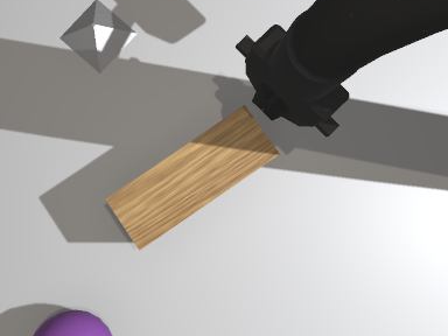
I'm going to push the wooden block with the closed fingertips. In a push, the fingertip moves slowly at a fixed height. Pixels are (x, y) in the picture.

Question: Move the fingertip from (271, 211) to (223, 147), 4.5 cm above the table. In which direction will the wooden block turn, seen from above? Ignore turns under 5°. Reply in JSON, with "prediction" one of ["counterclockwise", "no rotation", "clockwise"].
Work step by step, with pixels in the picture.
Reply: In the picture, it goes mostly up.
The center of mass is at (190, 179).
The push's line passes right of the center of mass.
Pushing up, right of the center of mass, turns it counterclockwise.
Answer: {"prediction": "counterclockwise"}
